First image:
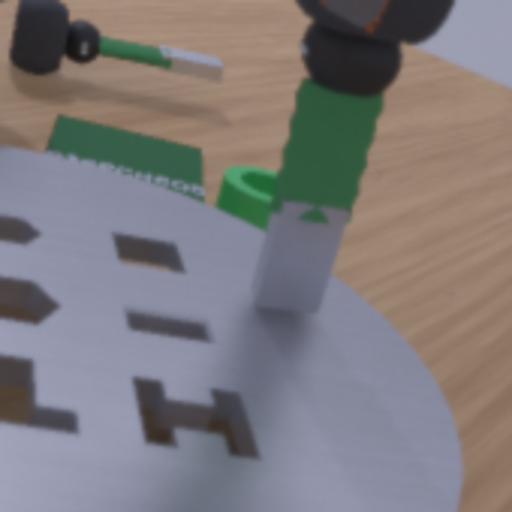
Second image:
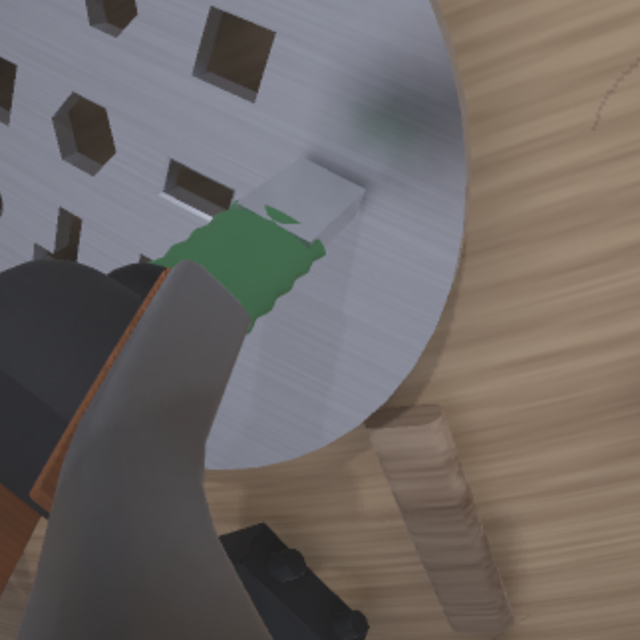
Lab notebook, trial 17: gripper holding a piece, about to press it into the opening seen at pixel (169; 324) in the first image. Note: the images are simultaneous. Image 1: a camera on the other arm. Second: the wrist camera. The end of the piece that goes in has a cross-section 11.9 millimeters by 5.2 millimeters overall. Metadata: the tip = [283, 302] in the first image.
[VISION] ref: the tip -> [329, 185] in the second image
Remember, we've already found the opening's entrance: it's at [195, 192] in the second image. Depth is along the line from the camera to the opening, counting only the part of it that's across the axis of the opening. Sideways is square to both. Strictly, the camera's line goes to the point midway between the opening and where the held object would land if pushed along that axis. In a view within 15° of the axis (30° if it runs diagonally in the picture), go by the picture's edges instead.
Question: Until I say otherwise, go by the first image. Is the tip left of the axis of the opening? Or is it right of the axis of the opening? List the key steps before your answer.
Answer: Tip at [283, 302], opening at [169, 324]
Gap along the axis ≈ 1.2 mm
Pushed straight in, it lands at [281, 308]
Its miss has a component of 102.1 px right
Scale that way ≈ 5.84 px/mm
Offset = 102.1 / 5.84 = 17.5 mm
=> Right
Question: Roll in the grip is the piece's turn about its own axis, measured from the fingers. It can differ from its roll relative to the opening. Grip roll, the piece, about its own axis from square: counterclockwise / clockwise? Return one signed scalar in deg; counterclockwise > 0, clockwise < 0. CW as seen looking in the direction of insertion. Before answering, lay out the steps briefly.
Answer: Across its tip, its midline runs from [253, 298] to [313, 306]
Square in the fingers, that would run from [254, 291] to [313, 313]
So it's rolled about 28° counterclockwise
=> 28
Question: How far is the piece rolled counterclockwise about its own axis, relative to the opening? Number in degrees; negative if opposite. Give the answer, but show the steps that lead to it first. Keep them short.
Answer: Across its tip, its midline runs from [253, 298] to [313, 306]
Matched to the opening, that would run from [253, 298] to [313, 305]
So it's rolled about 1° clockwise
=> -1
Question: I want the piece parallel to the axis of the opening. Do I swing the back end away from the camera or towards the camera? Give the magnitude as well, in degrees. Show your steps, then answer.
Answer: If it were straight, the piece would be seen about 66° from end-on
It's seen about 62° from end-on
Its back end leans 66 - 62 = 4° towards the camera, so its tip points away from the camera
=> Away, 4 degrees
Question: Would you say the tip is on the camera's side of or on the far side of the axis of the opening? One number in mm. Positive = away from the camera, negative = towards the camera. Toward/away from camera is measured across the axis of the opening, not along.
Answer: 19.8
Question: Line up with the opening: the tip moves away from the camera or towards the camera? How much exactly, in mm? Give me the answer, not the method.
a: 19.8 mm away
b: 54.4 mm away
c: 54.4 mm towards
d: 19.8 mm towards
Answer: d
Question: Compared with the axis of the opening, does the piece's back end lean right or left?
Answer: Left
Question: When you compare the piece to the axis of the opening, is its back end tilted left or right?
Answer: Left
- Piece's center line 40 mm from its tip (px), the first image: [342, 90]
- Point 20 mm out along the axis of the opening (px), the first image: [201, 212]
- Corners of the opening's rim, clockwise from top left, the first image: [126, 307], [204, 320], [212, 341], [131, 328]
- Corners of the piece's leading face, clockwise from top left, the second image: [303, 157], [364, 188], [354, 214], [295, 183]
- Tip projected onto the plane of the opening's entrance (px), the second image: [331, 183]
